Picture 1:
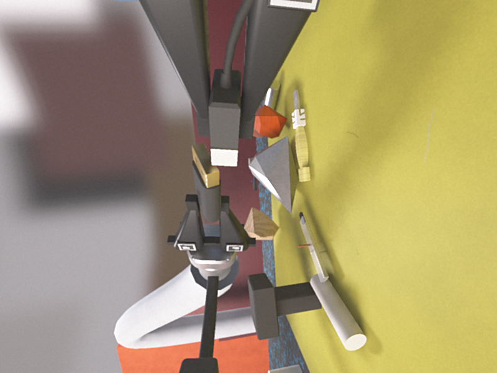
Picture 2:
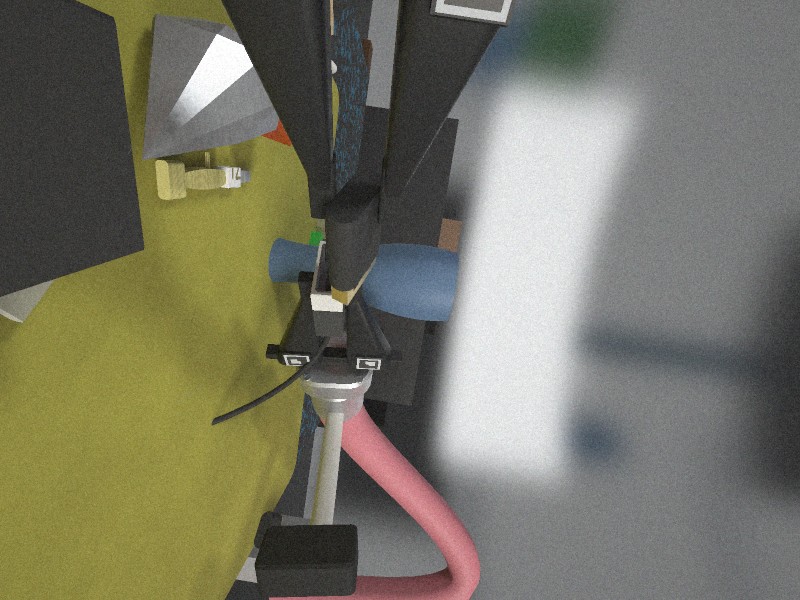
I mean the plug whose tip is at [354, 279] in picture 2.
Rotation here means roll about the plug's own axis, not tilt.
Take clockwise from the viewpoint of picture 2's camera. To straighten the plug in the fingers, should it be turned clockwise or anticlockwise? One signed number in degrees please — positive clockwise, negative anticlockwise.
-25.1
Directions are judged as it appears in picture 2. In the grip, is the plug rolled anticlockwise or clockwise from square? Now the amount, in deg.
25.1 degrees clockwise
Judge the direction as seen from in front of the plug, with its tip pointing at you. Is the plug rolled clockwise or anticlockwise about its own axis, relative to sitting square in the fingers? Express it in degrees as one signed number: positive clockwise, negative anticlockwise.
-25.1
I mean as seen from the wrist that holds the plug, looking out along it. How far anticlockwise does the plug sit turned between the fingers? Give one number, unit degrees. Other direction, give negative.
-25.1
